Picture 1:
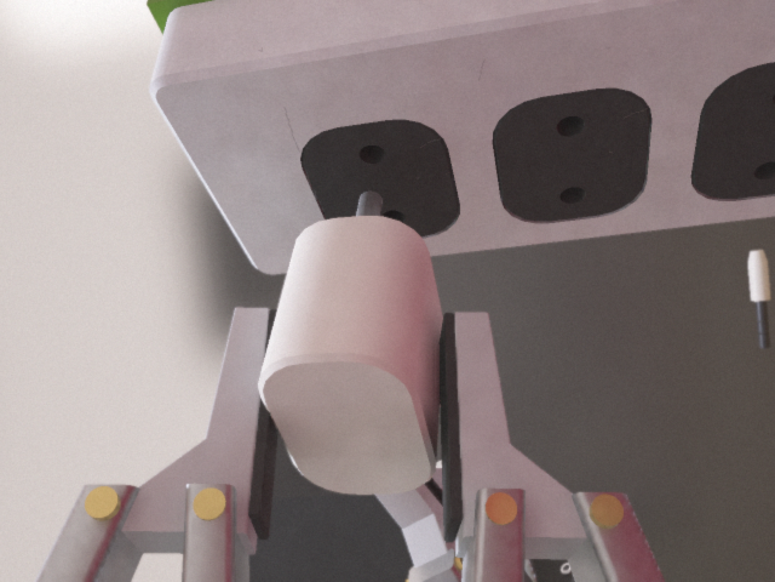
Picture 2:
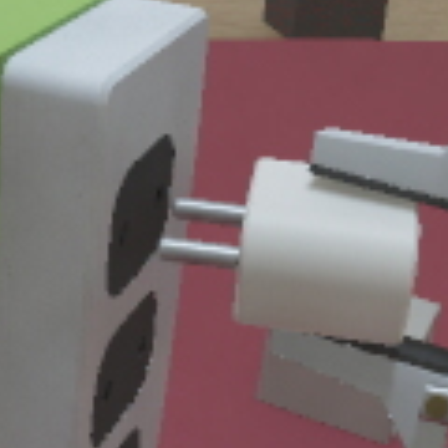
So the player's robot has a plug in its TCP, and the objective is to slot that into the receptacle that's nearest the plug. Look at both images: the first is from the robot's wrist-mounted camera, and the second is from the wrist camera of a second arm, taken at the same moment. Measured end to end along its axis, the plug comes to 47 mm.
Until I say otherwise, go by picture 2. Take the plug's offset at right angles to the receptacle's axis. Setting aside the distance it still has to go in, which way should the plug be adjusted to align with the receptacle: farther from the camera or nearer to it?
Farther
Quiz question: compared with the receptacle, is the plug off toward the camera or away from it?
Toward it
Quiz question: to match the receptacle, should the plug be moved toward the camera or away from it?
Away from it
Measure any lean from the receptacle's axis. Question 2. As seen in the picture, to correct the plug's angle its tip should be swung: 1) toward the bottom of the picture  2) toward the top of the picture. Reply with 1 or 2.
2
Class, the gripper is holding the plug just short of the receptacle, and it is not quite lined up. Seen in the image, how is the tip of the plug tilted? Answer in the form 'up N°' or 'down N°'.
down 7.3°
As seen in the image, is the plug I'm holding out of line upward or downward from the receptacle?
downward
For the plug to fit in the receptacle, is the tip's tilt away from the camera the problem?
No
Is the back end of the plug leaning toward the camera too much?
No
